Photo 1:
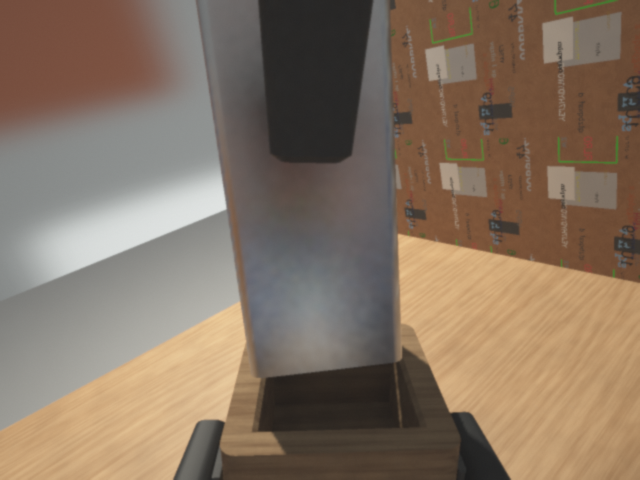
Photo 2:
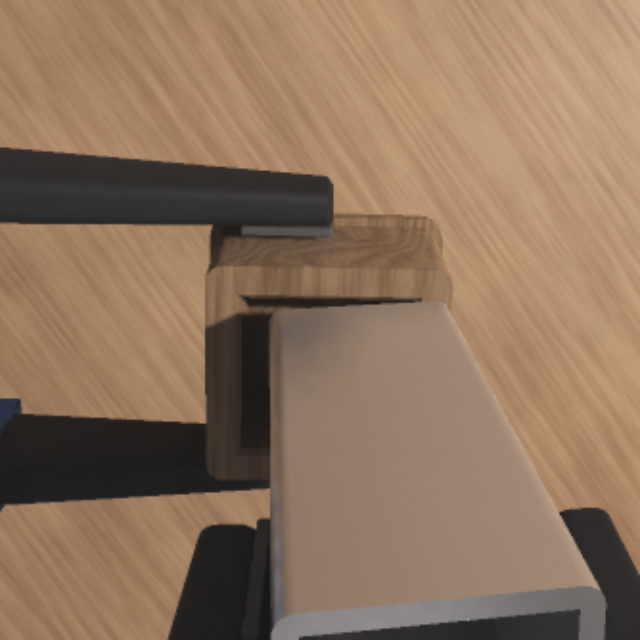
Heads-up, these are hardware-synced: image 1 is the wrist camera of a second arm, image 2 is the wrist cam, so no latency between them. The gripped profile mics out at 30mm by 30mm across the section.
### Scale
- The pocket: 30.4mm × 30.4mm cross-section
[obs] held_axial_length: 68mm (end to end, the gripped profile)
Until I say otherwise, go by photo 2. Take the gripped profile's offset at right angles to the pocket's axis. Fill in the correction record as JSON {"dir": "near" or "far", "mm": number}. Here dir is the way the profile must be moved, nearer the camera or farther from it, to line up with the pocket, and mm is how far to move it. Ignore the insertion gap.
{"dir": "far", "mm": 2}
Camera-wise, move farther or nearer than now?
Farther
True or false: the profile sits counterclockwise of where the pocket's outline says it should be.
True.
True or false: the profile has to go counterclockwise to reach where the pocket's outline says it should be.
False.
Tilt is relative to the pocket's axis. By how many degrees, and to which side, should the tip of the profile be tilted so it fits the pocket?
3.0° to the right
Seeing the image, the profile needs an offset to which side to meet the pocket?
The left
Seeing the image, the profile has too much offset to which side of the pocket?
The right
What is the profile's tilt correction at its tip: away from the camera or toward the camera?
The tip needs 3.5° toward the camera.
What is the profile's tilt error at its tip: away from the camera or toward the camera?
The tip is off by 3.5° away from the camera.
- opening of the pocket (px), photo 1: x=334, y=375
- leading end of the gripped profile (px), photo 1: x=321, y=332
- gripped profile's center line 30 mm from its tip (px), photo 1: x=309, y=201
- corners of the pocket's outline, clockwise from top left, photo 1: x=271, y=339, x=392, y=336, x=421, y=423, x=257, y=428
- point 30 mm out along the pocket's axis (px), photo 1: x=334, y=246
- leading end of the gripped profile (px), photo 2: x=361, y=387
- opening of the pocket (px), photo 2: x=326, y=378
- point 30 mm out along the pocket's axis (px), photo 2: x=330, y=487
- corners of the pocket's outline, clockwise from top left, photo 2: x=241, y=299, x=416, y=302, x=405, y=451, x=240, y=451
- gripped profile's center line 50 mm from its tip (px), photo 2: x=409, y=599
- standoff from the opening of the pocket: 7 mm
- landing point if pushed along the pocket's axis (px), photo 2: x=358, y=366
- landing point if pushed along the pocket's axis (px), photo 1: x=322, y=360
